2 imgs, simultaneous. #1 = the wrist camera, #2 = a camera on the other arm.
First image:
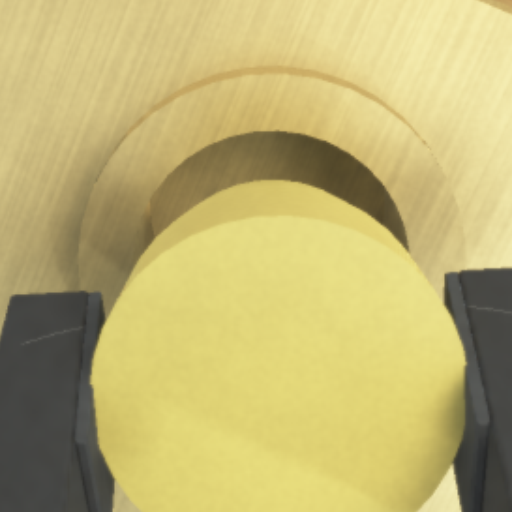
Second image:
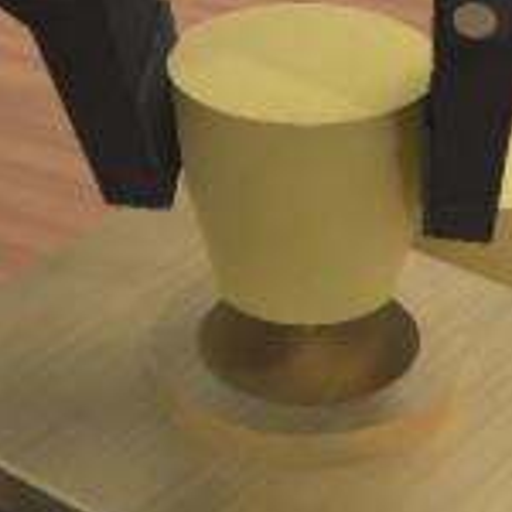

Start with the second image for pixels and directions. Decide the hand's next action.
It's lined up and straight, so push it straight in.
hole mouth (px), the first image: (270, 266)
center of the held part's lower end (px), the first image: (271, 297)
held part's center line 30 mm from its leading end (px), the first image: (277, 396)
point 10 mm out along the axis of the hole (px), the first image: (271, 291)
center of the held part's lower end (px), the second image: (307, 270)
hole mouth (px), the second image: (308, 337)
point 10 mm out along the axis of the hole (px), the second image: (307, 278)
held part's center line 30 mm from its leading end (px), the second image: (304, 63)
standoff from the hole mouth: 11 mm
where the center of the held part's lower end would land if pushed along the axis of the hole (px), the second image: (308, 337)
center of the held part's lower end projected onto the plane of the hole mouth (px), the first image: (269, 268)
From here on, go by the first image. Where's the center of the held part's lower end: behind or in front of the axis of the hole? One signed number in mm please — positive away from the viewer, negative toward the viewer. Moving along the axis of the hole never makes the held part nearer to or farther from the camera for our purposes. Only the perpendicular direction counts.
0
